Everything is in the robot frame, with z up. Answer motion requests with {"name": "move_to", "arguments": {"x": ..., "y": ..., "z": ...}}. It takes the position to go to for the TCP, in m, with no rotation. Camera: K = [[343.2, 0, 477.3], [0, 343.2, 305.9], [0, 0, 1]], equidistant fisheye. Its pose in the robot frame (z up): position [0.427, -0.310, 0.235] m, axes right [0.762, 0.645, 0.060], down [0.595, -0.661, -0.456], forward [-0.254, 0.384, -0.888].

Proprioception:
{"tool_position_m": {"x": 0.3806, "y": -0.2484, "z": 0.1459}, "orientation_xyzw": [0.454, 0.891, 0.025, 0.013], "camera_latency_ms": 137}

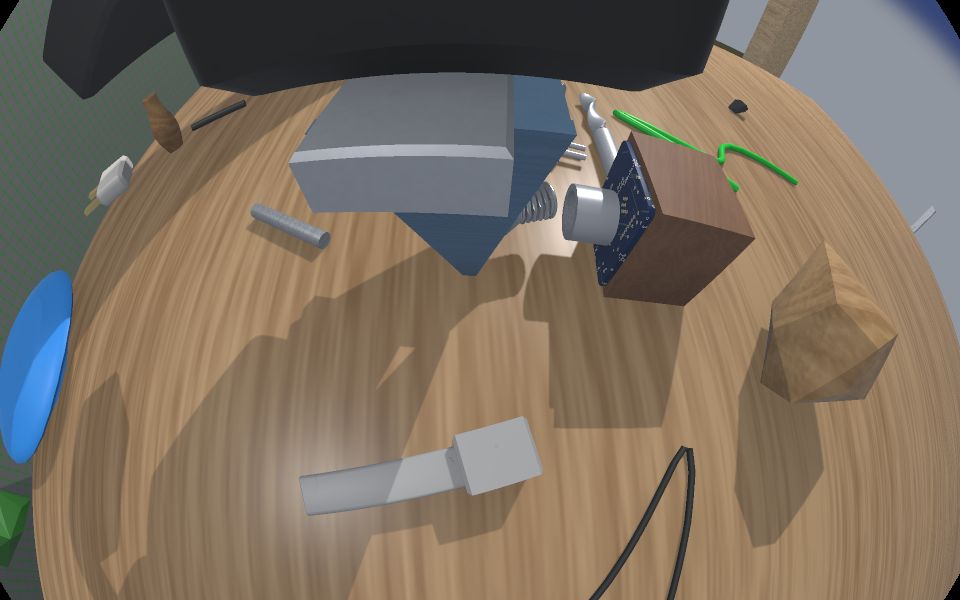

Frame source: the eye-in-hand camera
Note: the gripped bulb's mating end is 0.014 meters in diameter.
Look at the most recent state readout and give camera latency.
137 ms
